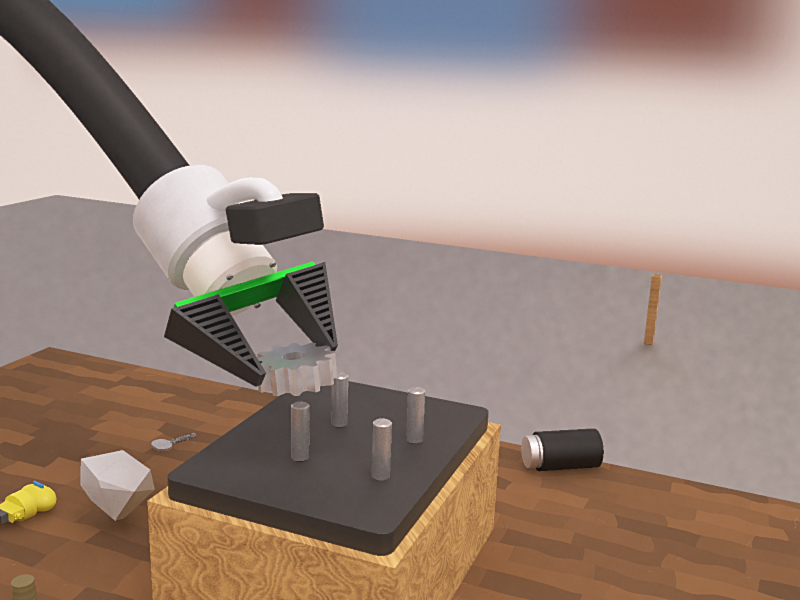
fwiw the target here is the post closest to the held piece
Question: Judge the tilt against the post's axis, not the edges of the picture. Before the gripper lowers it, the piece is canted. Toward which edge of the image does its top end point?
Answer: Left
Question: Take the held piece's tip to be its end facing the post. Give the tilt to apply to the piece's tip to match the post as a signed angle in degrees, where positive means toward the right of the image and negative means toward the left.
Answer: -5°
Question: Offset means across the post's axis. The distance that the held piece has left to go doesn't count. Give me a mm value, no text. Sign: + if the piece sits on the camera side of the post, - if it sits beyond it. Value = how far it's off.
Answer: -6
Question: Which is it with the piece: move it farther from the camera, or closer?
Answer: Move it closer to the camera, 6 mm.
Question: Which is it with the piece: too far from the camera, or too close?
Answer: Too far from the camera, 6 mm.
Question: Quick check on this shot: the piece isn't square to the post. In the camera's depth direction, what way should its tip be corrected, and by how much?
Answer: Away from the camera, 2°
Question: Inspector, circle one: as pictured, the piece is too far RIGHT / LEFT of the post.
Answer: Left
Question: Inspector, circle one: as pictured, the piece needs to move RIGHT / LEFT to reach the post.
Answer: Right
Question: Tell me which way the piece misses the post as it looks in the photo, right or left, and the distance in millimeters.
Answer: Left, 3 millimeters
